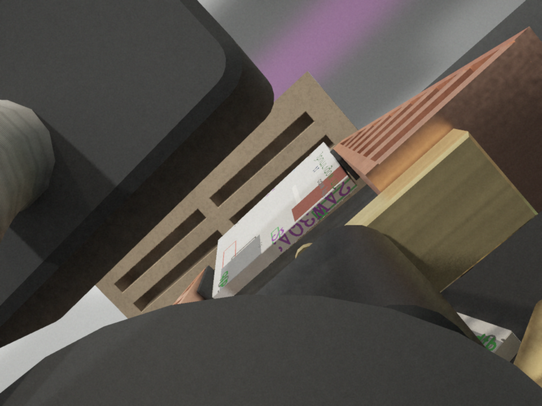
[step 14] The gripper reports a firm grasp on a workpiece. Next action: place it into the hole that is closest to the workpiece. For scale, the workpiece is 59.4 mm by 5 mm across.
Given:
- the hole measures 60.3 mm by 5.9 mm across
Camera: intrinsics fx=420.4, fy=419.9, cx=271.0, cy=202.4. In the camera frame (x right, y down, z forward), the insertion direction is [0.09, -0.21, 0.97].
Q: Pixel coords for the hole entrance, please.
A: [280, 183]
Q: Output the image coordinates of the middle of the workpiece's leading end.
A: [273, 196]
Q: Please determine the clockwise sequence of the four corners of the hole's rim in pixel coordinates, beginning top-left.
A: [229, 219], [326, 134], [334, 144], [237, 228]
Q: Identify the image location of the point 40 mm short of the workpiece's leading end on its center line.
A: [281, 243]
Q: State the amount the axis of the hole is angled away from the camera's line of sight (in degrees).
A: 10°
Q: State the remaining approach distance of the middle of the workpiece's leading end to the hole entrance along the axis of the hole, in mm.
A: Unclear from nearly end-on: about 10 to 31 mm. A side view would help.
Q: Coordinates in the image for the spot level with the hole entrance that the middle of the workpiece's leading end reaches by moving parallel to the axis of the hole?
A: [277, 186]
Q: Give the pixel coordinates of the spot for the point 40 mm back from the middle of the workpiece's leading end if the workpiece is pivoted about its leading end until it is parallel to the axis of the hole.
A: [262, 222]
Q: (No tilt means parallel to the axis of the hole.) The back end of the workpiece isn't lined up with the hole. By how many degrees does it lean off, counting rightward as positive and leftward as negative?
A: +9°
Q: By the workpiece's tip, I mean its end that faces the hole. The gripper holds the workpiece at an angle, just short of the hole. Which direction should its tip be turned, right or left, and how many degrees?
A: Right, 9 degrees
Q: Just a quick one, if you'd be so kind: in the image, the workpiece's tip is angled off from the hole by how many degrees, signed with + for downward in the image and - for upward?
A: -10°
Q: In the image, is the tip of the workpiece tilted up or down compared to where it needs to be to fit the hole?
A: up
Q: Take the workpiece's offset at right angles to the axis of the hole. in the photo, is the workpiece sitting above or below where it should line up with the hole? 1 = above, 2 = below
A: 2
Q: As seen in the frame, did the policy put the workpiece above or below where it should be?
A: Below
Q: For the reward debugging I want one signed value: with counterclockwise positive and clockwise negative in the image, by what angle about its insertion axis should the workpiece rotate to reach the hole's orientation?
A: -2°
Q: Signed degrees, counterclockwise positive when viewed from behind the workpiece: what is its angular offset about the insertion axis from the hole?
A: +2
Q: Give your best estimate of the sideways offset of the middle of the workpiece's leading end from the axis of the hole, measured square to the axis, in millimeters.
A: 1.8 mm
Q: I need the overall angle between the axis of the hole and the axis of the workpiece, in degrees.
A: 14°
